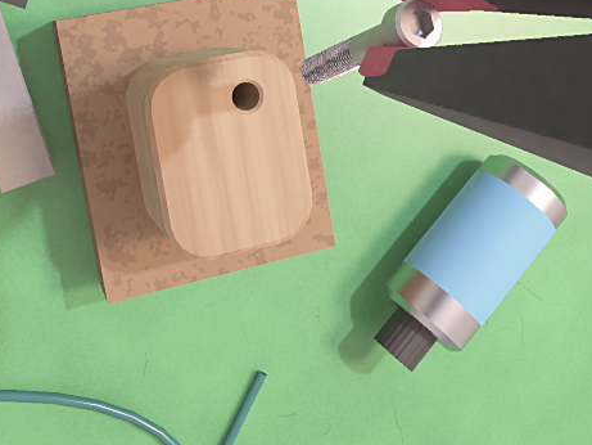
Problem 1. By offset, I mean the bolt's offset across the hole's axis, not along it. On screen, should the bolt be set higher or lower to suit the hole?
lower
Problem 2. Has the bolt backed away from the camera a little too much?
Yes
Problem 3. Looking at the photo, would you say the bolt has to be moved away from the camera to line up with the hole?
No
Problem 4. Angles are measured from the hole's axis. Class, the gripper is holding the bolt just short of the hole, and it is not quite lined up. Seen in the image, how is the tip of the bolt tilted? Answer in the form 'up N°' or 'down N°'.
down 15°
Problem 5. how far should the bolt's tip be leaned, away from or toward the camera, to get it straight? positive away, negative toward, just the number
+3°
